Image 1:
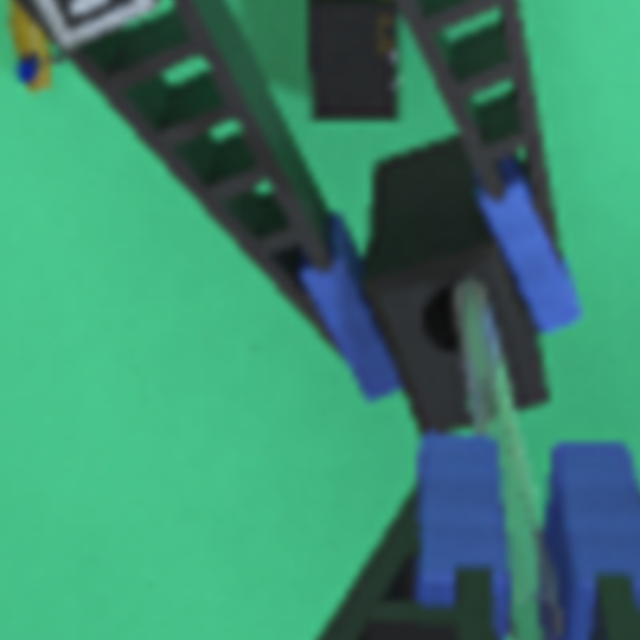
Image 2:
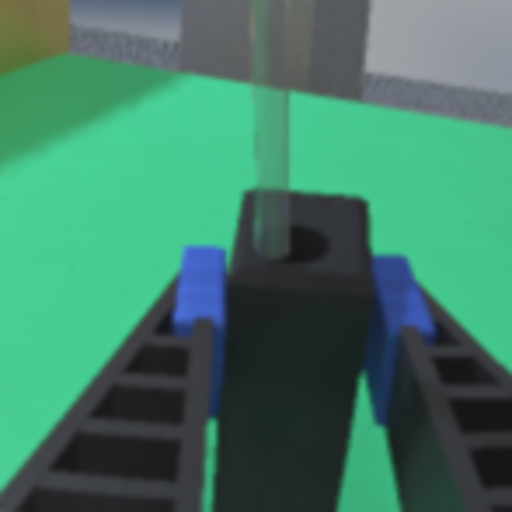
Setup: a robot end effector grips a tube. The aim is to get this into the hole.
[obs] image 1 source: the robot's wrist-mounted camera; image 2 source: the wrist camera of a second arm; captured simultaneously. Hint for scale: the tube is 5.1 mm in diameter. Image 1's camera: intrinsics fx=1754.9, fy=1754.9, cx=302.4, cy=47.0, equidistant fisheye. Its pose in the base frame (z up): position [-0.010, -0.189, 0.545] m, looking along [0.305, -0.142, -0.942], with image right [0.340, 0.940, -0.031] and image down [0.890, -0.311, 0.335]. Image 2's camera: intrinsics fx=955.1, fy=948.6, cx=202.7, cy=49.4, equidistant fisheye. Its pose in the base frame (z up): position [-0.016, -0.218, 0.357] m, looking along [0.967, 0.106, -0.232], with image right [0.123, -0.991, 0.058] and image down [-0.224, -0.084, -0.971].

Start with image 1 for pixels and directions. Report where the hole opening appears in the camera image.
[458, 319]
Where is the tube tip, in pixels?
[469, 295]
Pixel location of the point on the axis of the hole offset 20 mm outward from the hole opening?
[460, 368]
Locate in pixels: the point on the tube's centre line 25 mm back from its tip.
[476, 329]
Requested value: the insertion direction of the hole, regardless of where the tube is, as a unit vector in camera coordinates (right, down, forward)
[0.06, -0.23, 0.97]
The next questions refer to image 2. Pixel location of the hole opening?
[293, 243]
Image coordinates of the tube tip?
[273, 248]
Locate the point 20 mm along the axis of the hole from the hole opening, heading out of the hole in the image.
[303, 131]
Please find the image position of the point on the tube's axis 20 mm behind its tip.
[271, 144]
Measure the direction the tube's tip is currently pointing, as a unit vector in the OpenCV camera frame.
[0.05, 0.88, 0.47]
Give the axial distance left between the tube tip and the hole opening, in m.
0.001 m
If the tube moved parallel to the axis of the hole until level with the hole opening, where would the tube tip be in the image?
[272, 253]
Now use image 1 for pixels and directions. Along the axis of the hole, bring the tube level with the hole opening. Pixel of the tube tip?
[469, 293]
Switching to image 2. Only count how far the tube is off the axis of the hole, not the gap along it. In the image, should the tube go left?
No
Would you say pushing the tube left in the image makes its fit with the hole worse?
Yes
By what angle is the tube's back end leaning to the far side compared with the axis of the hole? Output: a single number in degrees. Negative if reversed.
-9
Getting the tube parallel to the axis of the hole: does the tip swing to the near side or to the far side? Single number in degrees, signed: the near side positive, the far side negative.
9
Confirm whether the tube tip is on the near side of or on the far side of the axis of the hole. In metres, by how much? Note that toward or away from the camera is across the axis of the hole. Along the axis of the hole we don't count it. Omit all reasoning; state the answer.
Near side, 0.004 m
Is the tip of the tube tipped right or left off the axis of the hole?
Right
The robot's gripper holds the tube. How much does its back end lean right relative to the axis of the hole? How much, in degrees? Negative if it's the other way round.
-4
